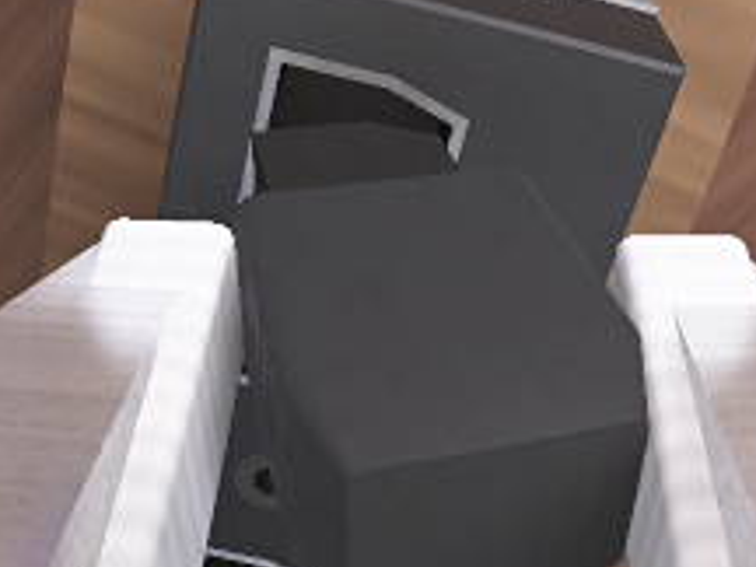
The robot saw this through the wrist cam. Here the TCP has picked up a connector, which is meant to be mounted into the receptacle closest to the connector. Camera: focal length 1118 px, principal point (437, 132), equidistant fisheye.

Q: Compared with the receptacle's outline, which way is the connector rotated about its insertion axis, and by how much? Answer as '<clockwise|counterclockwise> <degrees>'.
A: counterclockwise 13

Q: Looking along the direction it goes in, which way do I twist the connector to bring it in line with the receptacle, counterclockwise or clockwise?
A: Twist it 13° clockwise.

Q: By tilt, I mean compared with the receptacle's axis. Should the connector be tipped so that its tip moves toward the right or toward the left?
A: Its tip should move toward the right.

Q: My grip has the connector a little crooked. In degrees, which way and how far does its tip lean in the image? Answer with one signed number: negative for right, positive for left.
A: 17°

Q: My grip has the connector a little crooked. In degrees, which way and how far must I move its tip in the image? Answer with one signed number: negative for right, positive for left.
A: -17°
